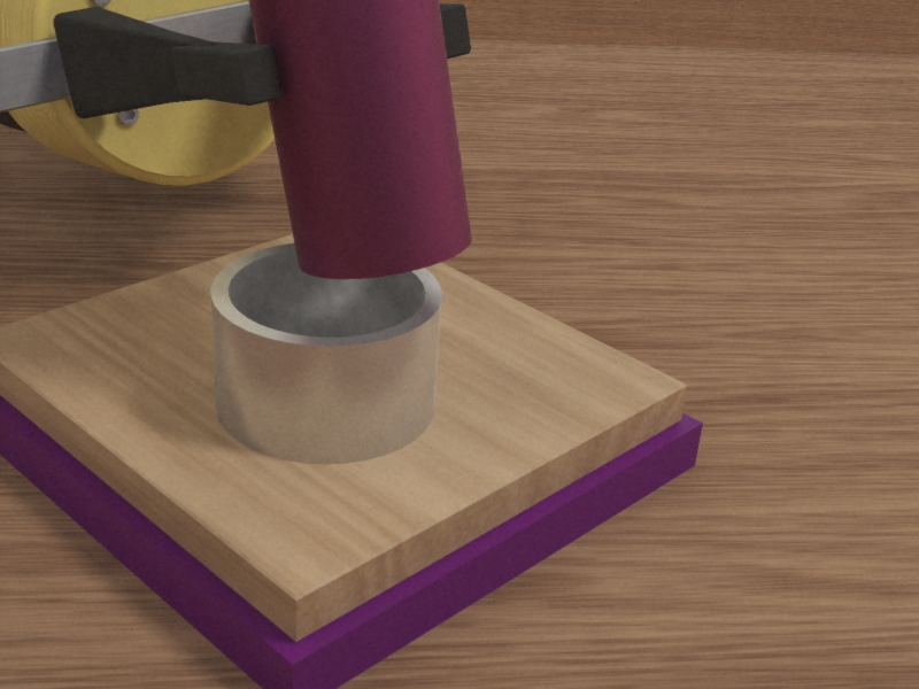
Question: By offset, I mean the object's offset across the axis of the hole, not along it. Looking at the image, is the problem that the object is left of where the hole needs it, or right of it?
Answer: It's right of it.

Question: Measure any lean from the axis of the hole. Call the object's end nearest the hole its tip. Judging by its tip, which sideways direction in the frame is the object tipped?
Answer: Right

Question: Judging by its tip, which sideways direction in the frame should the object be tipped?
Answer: Left

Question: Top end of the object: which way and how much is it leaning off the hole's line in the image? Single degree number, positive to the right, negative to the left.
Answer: -11°

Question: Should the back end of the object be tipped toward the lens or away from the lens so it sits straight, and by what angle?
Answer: Toward the lens, 9°

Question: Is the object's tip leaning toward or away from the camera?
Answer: It's leaning toward the camera.

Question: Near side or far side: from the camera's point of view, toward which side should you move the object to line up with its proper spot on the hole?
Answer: Near side
